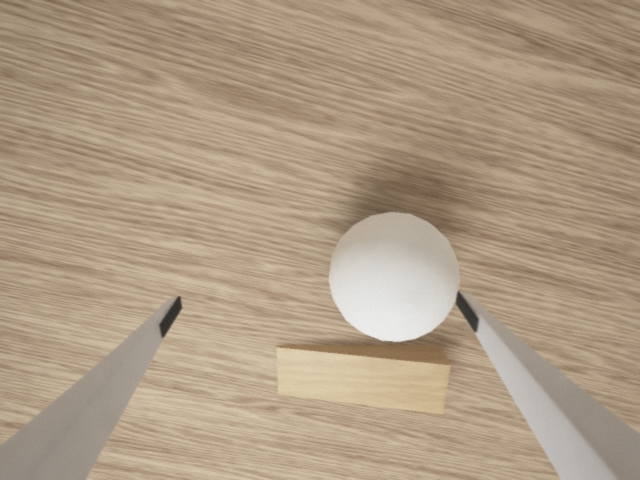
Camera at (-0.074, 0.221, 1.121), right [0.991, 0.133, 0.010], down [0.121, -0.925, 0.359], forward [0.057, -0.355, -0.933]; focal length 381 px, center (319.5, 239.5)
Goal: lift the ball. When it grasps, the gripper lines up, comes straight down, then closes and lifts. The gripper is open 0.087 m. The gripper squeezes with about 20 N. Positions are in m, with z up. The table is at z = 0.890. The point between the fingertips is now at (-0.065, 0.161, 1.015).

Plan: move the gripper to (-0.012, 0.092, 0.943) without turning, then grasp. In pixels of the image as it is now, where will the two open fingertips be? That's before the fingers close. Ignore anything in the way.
(318, 352) and (472, 350)

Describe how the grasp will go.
The fingers miss it, and close on air.

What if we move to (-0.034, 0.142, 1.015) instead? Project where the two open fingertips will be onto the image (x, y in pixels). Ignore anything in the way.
(274, 360) and (530, 356)

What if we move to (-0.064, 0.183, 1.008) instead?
(191, 229) and (467, 224)

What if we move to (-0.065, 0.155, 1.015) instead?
(181, 318) and (451, 313)

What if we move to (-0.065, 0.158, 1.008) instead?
(189, 297) and (446, 293)

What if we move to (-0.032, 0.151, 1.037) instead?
(274, 384) and (586, 379)

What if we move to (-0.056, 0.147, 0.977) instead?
(232, 286) and (436, 283)

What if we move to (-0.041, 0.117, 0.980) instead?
(261, 352) and (455, 349)
